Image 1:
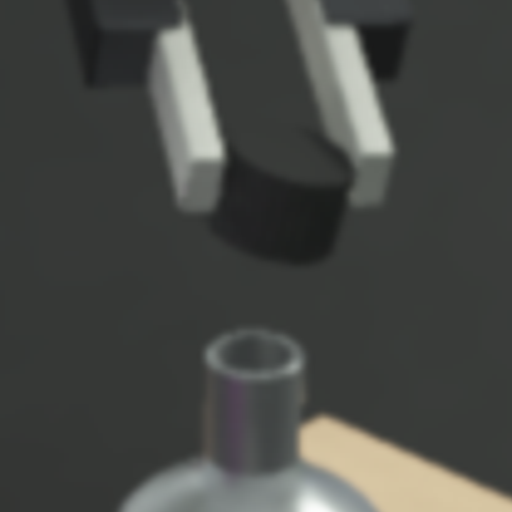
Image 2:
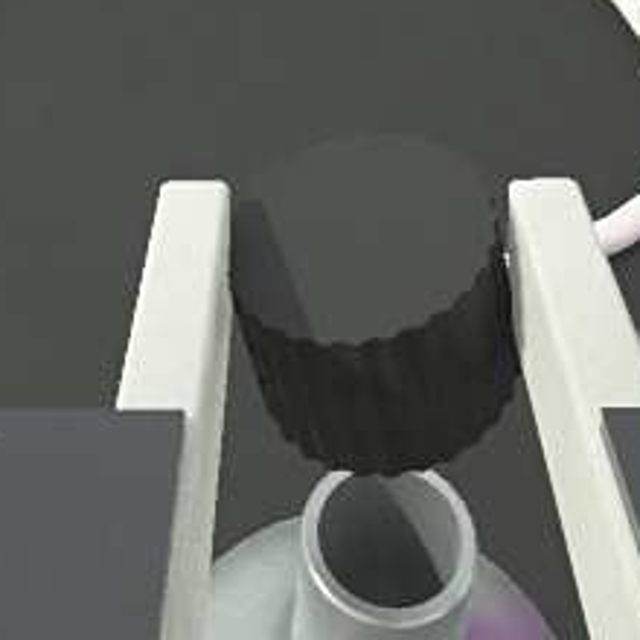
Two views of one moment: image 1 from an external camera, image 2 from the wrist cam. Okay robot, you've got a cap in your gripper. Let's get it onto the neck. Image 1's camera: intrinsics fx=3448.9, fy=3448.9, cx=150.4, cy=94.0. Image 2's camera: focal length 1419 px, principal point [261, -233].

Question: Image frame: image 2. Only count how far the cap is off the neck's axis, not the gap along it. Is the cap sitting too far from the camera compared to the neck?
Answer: Yes

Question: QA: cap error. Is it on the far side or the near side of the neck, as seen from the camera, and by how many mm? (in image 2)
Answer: Far side, 0.9 mm

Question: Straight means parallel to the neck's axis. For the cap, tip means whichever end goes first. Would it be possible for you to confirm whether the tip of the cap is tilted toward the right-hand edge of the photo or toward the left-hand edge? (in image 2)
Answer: It is tilted toward the right-hand edge.

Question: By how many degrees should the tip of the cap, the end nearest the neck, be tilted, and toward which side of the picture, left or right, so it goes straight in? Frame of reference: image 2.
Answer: 14° to the left

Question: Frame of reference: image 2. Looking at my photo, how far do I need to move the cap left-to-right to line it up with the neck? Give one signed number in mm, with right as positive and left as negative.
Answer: +1.9 mm

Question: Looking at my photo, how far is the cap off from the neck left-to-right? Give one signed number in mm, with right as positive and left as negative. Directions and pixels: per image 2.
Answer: -1.9 mm

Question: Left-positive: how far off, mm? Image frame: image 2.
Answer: 1.9 mm
